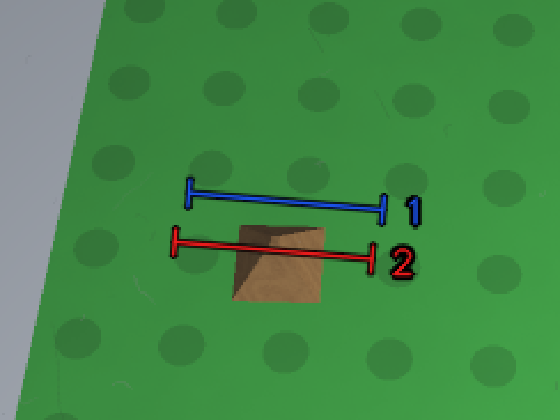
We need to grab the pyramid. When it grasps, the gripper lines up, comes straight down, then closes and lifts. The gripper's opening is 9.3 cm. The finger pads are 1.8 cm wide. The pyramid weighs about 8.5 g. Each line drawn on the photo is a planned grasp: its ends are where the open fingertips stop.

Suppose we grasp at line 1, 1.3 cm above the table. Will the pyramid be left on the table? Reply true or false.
true
